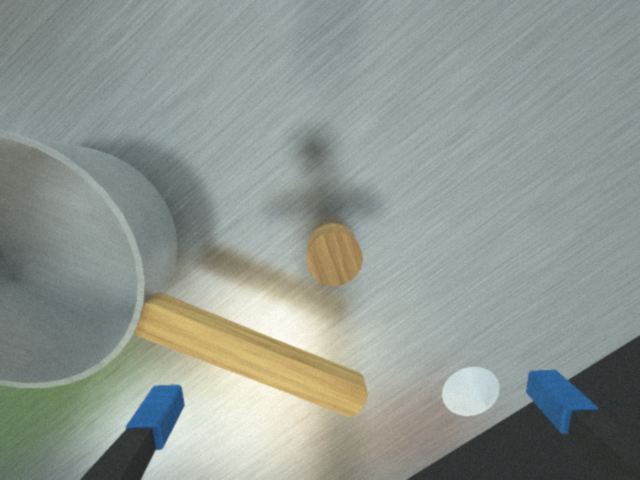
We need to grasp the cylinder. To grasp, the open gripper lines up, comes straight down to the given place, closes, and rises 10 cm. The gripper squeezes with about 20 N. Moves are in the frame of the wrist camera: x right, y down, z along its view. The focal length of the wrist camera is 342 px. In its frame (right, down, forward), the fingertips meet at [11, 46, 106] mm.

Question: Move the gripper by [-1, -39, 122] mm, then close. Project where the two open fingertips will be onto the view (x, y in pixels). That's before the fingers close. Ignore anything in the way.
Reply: [255, 253] and [414, 248]

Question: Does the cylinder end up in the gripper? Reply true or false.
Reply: true

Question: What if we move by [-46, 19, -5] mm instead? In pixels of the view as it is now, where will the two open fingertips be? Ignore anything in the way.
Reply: [21, 467] and [381, 452]

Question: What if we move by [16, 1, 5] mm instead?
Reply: [240, 393] and [568, 380]

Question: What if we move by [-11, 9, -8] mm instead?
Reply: [134, 441] and [506, 426]
